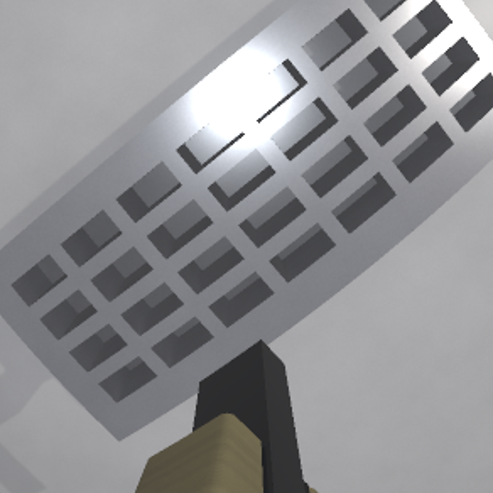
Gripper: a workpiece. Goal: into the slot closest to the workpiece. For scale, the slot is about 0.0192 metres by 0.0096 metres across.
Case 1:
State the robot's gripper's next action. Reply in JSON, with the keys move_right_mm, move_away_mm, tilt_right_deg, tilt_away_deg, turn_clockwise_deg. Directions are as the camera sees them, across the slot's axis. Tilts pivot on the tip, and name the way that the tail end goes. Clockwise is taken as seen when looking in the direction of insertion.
{"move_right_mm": -0.2, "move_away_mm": -0.1, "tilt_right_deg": 0, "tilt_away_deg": 0, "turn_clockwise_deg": 0}
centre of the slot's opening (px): [241, 300]
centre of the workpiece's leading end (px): [241, 373]
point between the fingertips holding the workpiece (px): [244, 490]
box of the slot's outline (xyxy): [207, 271, 274, 328]
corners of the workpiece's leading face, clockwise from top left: [199, 381], [261, 338], [284, 363], [223, 405]
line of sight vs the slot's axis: 21 degrees
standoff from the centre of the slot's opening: 48 mm
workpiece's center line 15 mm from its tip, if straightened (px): [241, 406]
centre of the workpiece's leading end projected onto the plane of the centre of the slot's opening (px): [241, 300]
